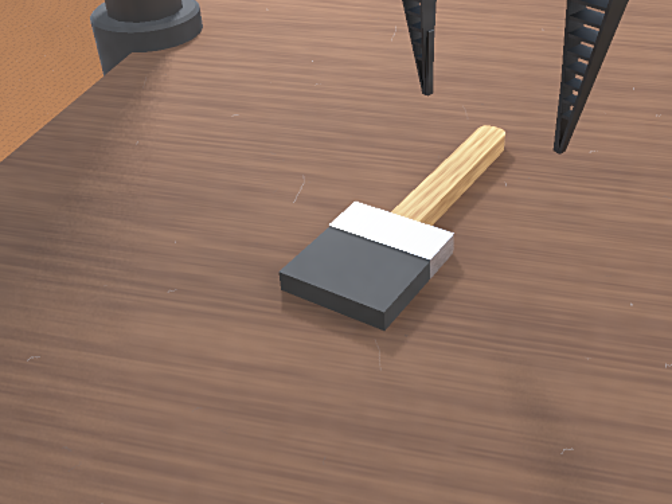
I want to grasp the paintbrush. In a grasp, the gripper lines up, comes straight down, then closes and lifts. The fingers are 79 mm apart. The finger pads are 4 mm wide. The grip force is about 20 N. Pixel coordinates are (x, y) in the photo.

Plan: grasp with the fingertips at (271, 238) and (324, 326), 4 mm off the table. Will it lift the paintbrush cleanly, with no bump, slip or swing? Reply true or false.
false
